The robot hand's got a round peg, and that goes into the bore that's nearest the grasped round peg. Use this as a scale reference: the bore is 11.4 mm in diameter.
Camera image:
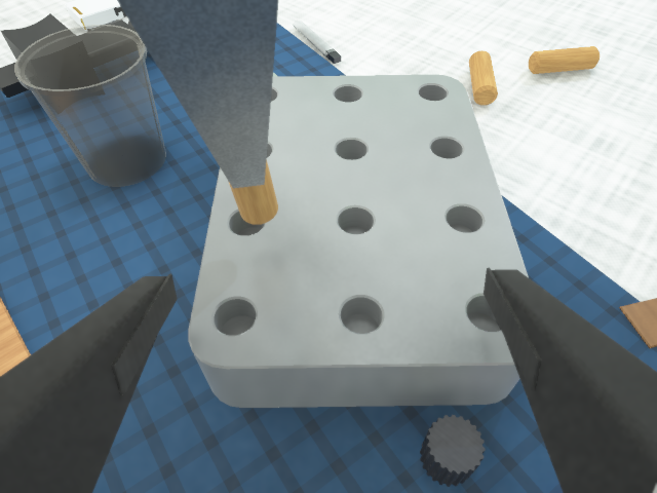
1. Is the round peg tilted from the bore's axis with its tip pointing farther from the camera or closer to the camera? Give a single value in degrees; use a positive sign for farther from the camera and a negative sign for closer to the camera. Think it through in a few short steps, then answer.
If it were straight, the round peg would be seen about 44° from end-on
It's seen about 38° from end-on
Its back end leans 44 - 38 = 6° closer to the camera, so its tip points farther from the camera
So: 6
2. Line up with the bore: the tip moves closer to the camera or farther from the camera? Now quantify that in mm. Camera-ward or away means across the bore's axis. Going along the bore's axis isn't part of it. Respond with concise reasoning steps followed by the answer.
Tip at [260, 212], bore at [246, 221]
Gap along the axis ≈ 11.1 mm
Pushed straight in, it lands at [264, 236]
Its miss has a component of 18.6 px closer to the camera
Scale that way ≈ 2.39 px/mm
Offset = 18.6 / 2.39 = 7.8 mm
So: farther, 7.8 mm
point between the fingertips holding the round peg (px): [246, 159]
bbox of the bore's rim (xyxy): [228, 207, 264, 234]
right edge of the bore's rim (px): [264, 217]
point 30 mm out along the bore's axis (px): [231, 146]
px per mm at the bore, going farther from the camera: 2.3
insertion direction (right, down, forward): [0.01, 0.63, 0.78]
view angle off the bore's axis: 43°
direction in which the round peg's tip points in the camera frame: [0.06, 0.54, 0.84]
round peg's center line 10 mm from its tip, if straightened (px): [255, 187]
